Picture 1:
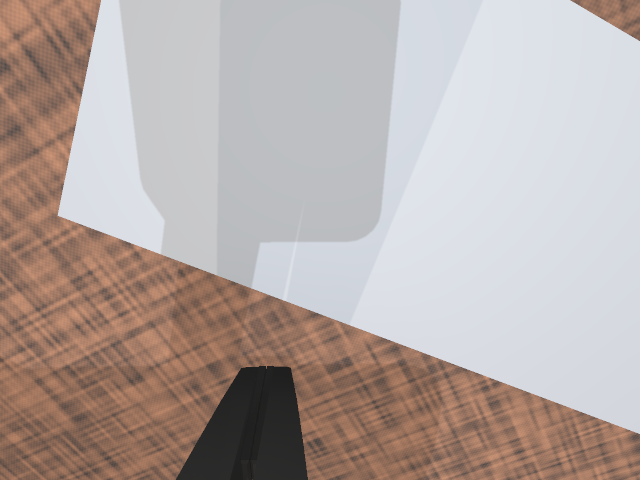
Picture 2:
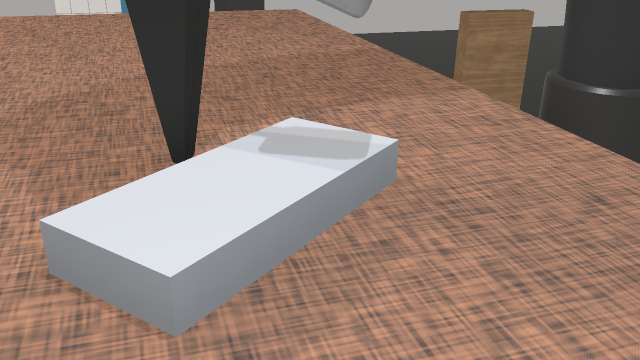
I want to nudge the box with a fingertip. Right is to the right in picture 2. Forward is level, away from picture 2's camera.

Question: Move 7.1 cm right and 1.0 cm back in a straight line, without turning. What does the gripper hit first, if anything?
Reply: The box
